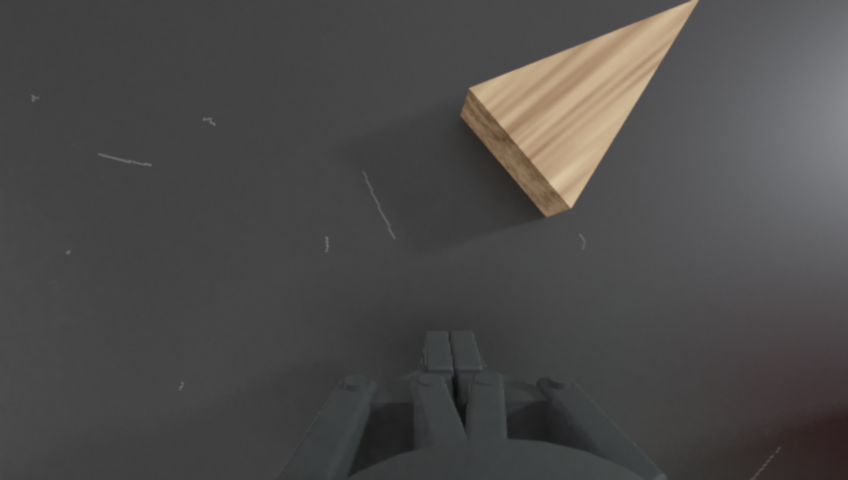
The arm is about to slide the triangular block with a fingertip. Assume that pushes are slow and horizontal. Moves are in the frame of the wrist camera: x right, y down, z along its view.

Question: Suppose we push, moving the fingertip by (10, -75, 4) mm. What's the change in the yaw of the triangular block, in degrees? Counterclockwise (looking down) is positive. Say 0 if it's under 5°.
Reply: -31

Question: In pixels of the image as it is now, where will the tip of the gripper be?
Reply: (486, 82)

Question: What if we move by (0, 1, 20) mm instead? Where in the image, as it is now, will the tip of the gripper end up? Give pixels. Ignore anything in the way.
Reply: (444, 353)

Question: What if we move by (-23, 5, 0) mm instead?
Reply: (360, 383)

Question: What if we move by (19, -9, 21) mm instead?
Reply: (508, 319)
